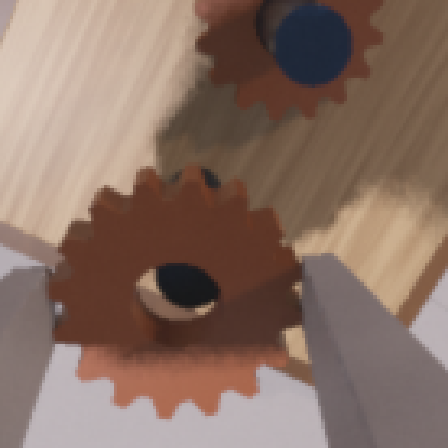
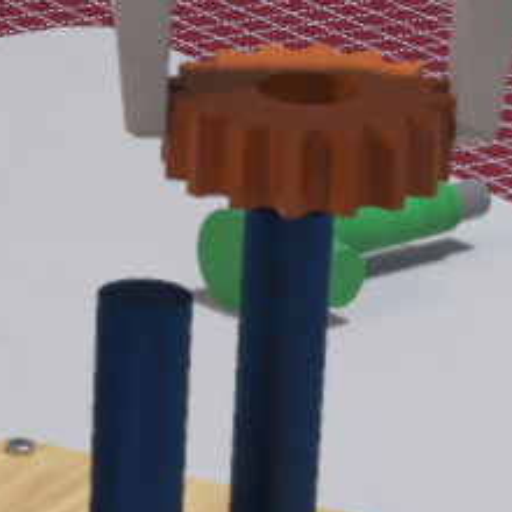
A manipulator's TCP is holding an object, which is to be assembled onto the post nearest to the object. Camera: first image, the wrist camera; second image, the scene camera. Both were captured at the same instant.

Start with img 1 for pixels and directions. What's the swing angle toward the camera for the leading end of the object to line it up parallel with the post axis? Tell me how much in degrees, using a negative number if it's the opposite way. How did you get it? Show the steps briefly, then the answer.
If it were straight, the object would be seen about 20° from end-on
It's seen about 19° from end-on
Its back end leans 20 - 19 = 1° toward the camera, so its leading end points away from the camera
=> 1

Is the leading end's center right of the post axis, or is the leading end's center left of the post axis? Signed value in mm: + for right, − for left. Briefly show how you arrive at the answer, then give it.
Leading end at (179, 281), post at (190, 276)
Gap along the axis ≈ 5.4 mm
Pushed straight on, it lands at (180, 270)
Its miss has a component of 11.0 px left
Scale that way ≈ 5.86 px/mm
Offset = 11.0 / 5.86 = 1.9 mm
=> -1.9

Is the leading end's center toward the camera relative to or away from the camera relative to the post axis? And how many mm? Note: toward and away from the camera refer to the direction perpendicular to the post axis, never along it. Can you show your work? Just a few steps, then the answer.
Img 1: leading end at (179, 281), post at (190, 276)
Img 2: leading end at (305, 168), post at (289, 203)
Let g be the gap along the axis, d the offset away from img 1's camera, and s the offset to the right in img 1
s ≈ -1.9 mm
In img 1 it looks 1.0 mm out along the axis: 0.34 g + 0.94 d + 0.02 s = 1.0
In img 2 it looks 4.8 mm out along the axis: 0.95 g + 0.32 d + 0.01 s = 4.8
Solving: g = 5.4 mm, d = -0.8 mm
=> Toward, 0.8 mm
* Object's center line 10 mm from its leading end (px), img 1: (178, 302)
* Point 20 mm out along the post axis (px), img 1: (188, 321)
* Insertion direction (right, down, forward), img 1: [-0.08, -0.38, 0.92]
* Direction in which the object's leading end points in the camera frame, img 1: [-0.09, -0.37, 0.93]
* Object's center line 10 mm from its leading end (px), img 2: (308, 98)
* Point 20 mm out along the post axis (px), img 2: (297, 62)
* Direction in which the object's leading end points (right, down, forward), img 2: [-0.02, 0.90, 0.44]
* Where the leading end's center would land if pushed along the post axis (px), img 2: (303, 206)
